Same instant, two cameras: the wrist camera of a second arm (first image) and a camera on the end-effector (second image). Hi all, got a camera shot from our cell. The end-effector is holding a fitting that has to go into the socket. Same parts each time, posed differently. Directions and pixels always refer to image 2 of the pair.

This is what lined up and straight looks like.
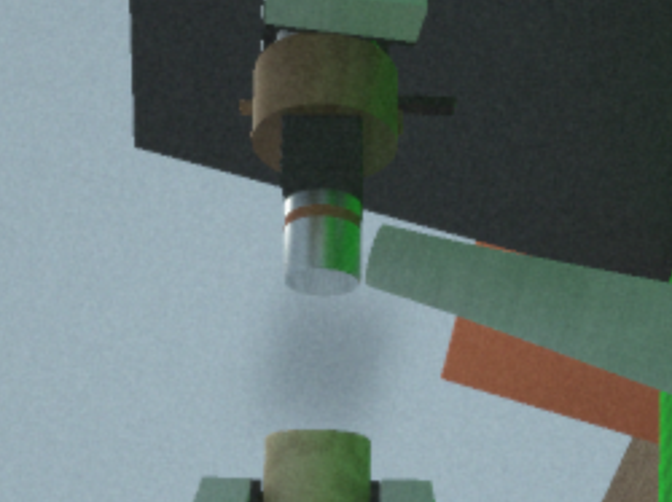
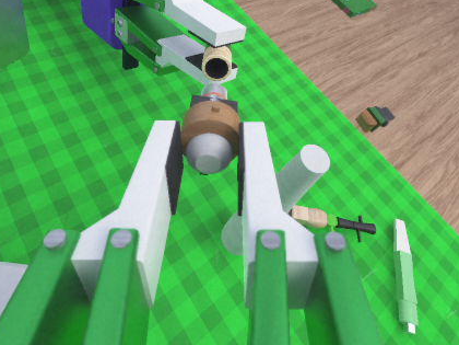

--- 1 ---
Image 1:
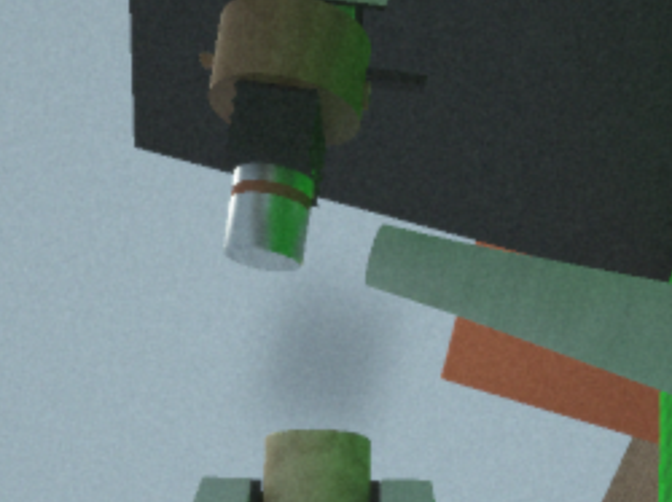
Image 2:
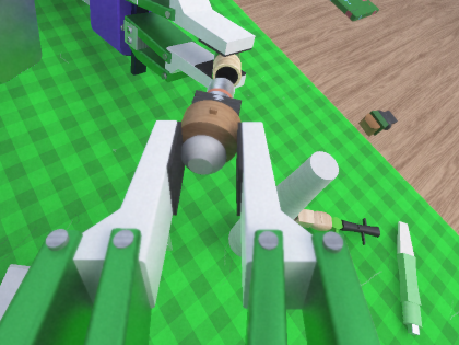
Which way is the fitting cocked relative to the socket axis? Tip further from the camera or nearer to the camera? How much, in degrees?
Nearer, 6°
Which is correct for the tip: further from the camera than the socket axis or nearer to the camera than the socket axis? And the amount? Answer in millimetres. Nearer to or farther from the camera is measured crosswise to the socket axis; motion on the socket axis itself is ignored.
Nearer, 9.3 mm
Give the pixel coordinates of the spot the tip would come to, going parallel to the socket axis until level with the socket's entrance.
(223, 61)
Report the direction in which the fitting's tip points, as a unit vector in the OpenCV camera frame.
[0.13, -0.63, 0.76]

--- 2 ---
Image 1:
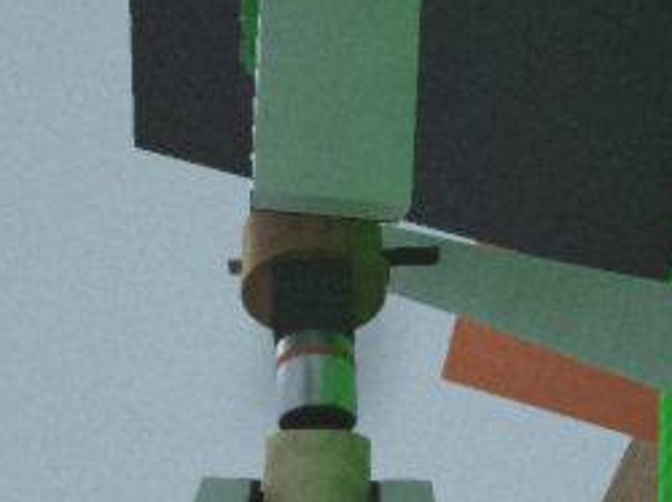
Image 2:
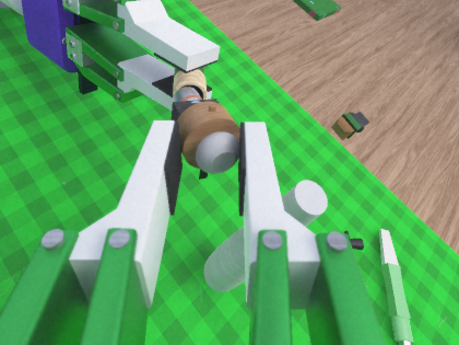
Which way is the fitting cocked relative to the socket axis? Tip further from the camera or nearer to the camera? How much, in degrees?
Further, 2°
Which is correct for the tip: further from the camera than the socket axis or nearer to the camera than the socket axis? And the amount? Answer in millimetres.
Nearer, 0.3 mm
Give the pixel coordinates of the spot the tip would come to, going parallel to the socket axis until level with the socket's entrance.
(185, 95)
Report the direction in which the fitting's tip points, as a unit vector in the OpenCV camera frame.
[-0.42, -0.50, 0.76]

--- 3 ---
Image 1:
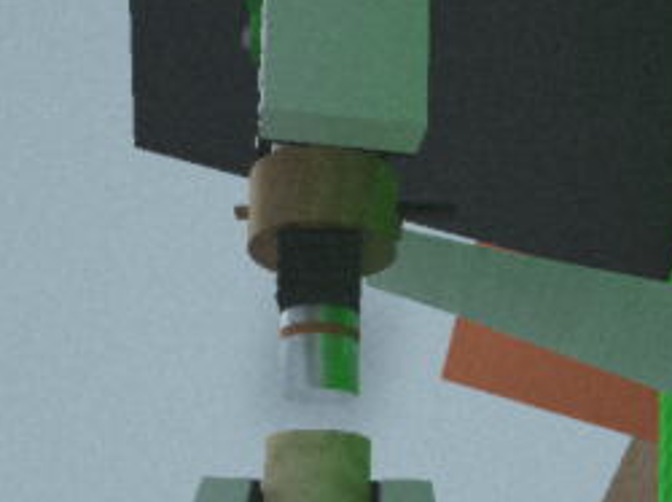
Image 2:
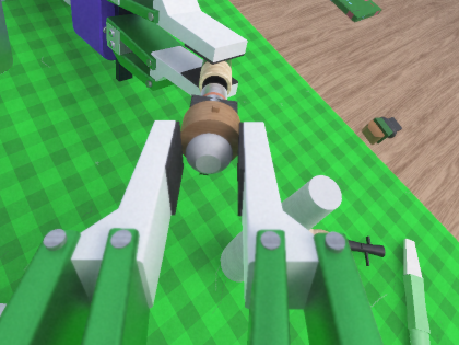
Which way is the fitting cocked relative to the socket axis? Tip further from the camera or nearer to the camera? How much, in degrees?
0°
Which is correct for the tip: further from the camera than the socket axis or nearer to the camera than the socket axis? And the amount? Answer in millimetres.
0.0 mm
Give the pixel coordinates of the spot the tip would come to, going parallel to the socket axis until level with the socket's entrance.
(215, 86)
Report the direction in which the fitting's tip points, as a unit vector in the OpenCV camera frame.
[-0.01, -0.55, 0.83]

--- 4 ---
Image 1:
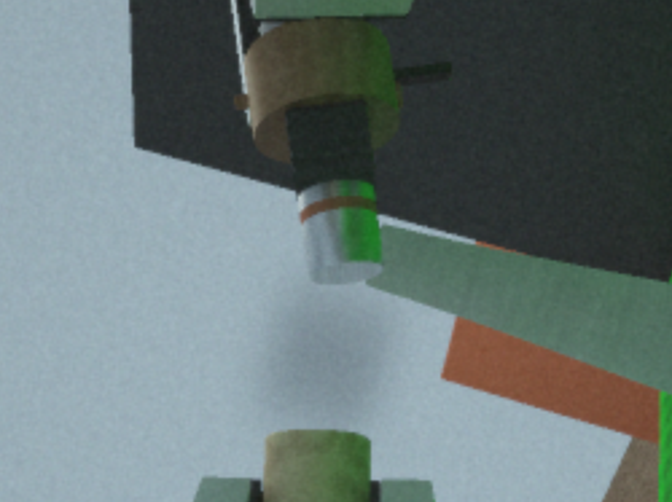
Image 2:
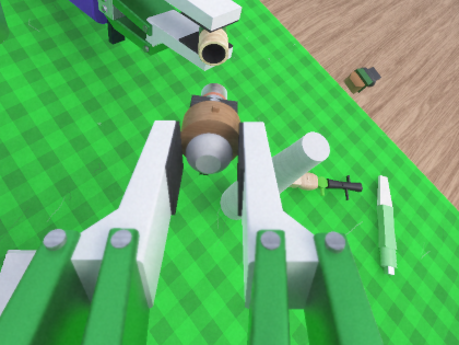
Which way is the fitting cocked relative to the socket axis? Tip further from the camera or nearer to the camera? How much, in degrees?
Further, 9°
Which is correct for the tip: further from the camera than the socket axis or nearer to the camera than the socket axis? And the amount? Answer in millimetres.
Further, 3.9 mm
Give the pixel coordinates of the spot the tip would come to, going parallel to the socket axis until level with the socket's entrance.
(213, 60)
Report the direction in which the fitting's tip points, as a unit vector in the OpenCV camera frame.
[-0.01, -0.55, 0.83]

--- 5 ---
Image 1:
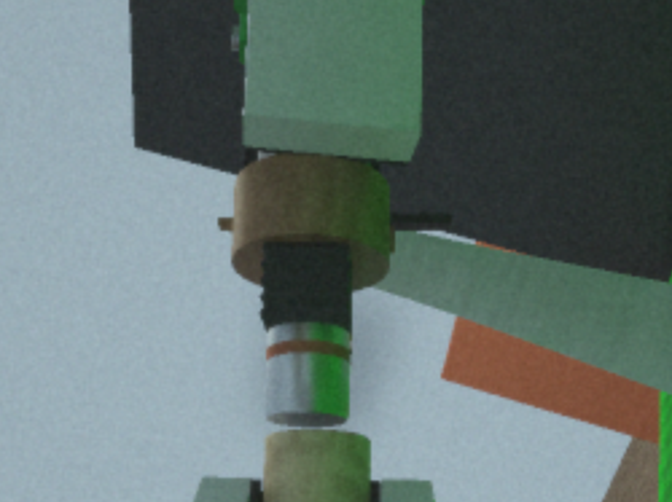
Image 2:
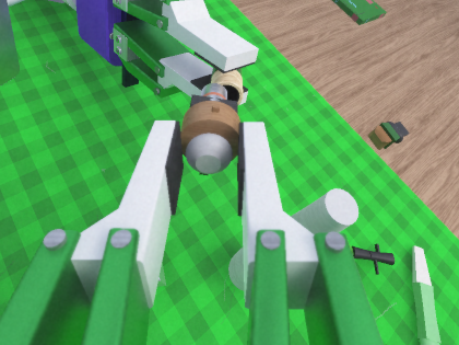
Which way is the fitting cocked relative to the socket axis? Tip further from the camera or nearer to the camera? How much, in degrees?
0°
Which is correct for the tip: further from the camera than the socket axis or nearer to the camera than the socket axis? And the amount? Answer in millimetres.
Nearer, 2.0 mm
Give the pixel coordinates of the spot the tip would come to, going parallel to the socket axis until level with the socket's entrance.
(214, 91)
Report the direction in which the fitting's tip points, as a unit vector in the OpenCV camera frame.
[-0.01, -0.55, 0.83]
